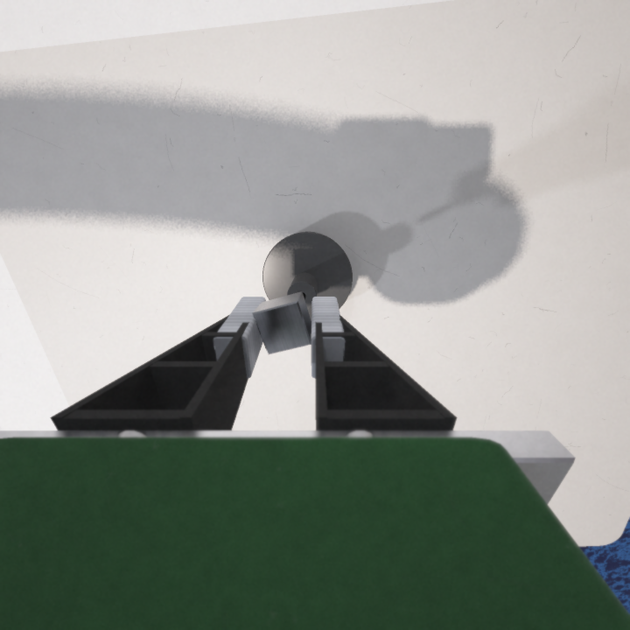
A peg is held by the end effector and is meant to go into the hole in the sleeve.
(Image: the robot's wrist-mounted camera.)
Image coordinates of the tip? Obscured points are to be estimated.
(298, 293)
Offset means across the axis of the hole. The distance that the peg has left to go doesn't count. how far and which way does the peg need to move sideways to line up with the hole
0.9 mm right
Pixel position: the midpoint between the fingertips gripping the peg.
(289, 313)
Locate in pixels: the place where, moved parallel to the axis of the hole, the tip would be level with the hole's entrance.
(300, 289)
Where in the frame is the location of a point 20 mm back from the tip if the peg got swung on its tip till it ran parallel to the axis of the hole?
(295, 305)
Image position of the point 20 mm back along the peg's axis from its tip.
(293, 305)
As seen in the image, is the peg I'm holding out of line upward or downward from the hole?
upward
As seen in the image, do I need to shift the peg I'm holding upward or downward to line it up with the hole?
downward
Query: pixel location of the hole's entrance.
(301, 296)
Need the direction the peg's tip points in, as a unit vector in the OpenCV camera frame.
[0.06, -0.32, 0.95]
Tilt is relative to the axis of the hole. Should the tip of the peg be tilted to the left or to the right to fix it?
The tip should be tilted to the left.
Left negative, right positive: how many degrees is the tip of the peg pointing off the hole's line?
2°
